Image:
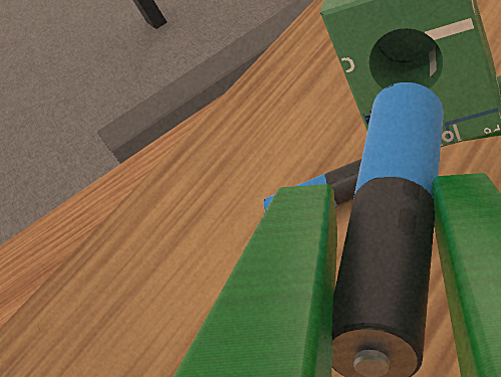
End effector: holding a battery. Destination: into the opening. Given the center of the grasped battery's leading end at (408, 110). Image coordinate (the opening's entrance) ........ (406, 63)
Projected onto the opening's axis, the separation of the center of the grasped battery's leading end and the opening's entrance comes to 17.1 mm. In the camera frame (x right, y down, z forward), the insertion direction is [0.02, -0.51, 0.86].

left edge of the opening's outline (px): (369, 62)
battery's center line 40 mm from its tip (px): (376, 327)
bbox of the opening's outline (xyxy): [369, 28, 442, 96]
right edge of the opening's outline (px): (442, 64)
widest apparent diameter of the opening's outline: 74 px
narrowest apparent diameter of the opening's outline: 68 px
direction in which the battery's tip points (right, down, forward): [0.09, -0.63, 0.77]
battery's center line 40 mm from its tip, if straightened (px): (403, 287)
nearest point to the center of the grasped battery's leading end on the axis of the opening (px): (404, 110)
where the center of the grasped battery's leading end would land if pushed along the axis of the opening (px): (409, 63)
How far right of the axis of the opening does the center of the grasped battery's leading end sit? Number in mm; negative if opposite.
+0.5
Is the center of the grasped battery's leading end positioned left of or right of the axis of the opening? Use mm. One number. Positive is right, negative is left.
+0.5
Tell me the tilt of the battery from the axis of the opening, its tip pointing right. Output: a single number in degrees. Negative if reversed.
+4
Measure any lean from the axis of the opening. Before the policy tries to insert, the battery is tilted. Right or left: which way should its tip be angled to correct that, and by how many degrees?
Left, 4 degrees
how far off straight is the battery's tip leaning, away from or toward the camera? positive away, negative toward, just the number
-9°
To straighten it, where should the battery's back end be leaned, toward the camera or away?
It should be leaned toward the camera.
